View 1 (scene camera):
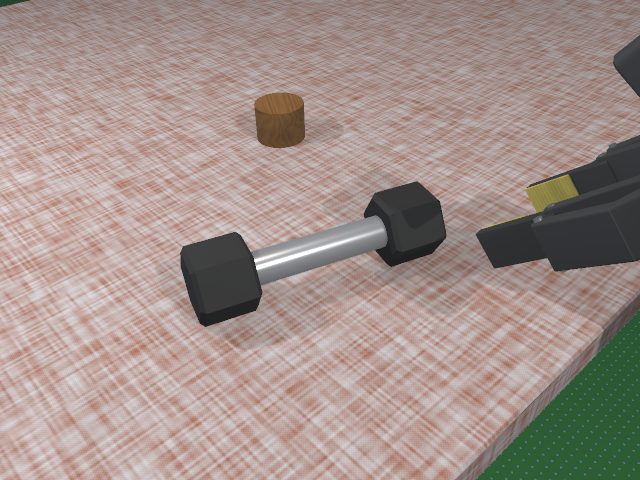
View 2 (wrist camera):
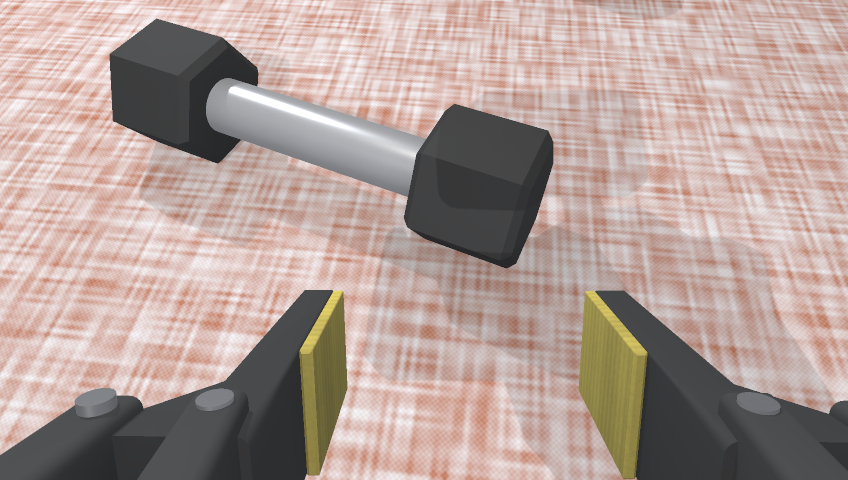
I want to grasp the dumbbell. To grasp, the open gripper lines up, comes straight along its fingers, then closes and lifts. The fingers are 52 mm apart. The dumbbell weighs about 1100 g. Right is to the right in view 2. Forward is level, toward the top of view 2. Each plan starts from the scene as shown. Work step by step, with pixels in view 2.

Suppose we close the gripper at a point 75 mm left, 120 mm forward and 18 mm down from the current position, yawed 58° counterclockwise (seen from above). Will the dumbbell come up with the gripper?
Open fingertips: [200, 115] and [296, 42]
Their height above the table: 52 mm
Way in: clear.
Between the pads: nothing. They close 9 mm to the side of it.
Answer: No

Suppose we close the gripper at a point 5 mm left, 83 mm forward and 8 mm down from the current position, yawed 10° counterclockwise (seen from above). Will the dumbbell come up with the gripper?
Open fingertips: [355, 128] and [513, 108]
Their height above the table: 62 mm
Way in: clear.
Between the pads: nothing. They close 6 mm to the side of it.
Answer: No
